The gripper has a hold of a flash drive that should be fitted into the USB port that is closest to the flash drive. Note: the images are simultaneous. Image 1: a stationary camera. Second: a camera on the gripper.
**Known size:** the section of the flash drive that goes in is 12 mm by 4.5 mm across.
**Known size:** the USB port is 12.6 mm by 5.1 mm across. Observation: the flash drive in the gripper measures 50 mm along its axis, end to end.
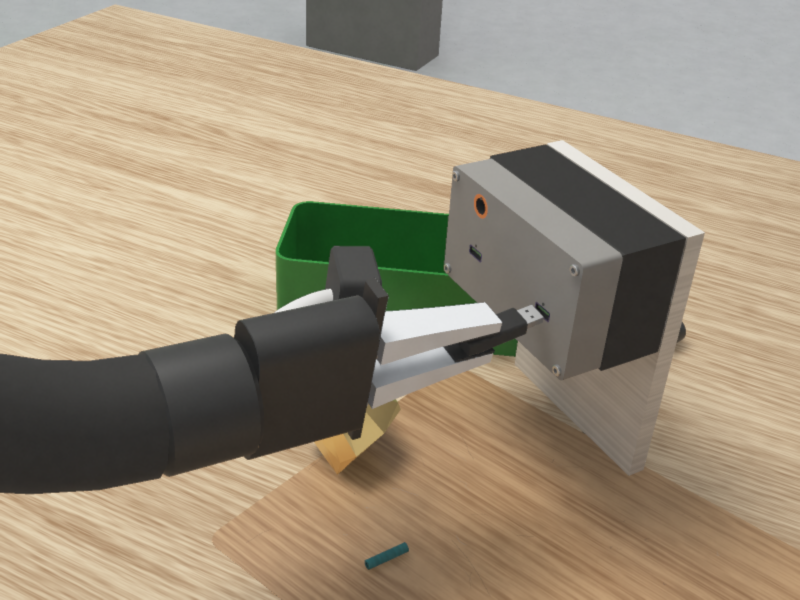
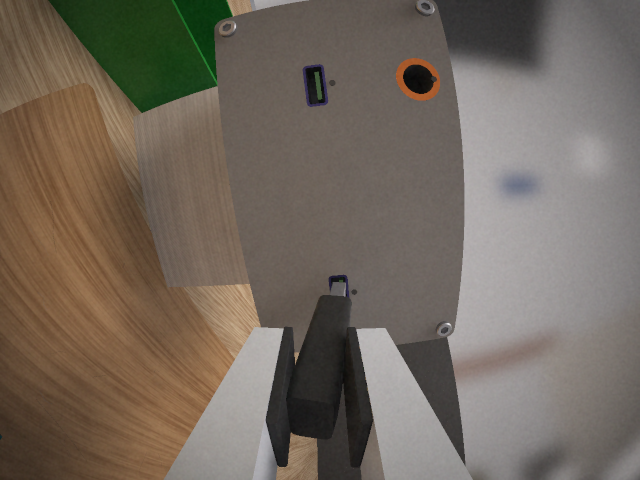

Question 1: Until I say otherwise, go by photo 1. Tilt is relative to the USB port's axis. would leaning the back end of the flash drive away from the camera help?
no
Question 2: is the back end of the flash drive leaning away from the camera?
yes
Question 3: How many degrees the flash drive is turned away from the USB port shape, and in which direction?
7.2° clockwise
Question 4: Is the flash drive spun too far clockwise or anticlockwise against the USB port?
clockwise
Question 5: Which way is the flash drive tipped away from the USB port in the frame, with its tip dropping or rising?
rising
